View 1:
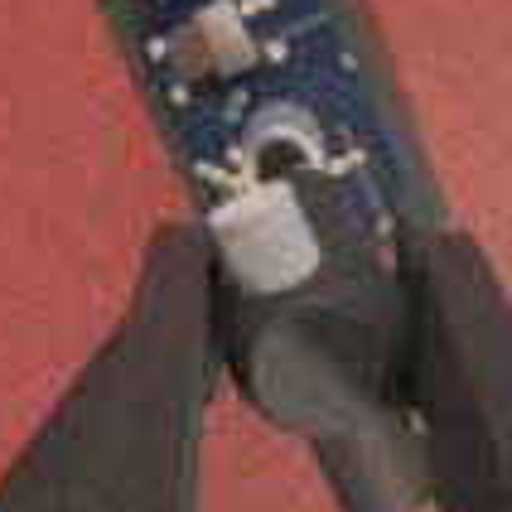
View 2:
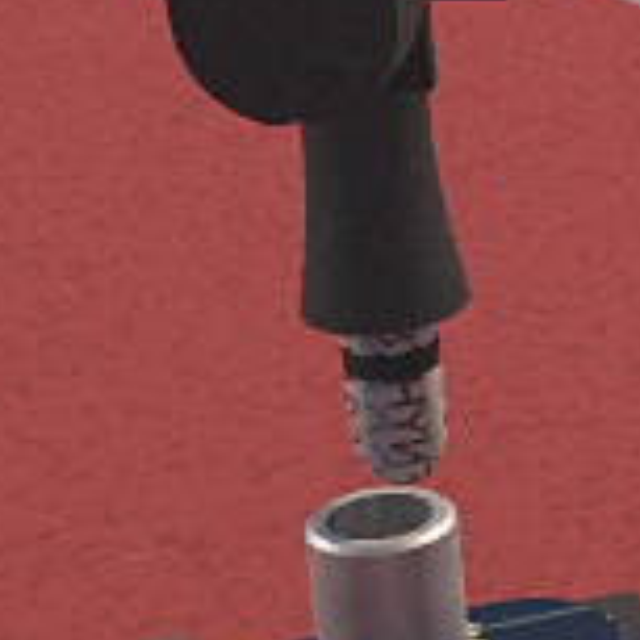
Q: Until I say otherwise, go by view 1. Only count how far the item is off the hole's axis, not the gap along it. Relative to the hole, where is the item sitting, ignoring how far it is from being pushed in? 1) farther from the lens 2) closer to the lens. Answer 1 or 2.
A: 1
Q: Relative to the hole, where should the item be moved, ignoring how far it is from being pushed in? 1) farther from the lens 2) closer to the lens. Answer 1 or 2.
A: 2
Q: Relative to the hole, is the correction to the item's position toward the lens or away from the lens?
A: Toward the lens
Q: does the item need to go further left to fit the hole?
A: yes
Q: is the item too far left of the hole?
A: no
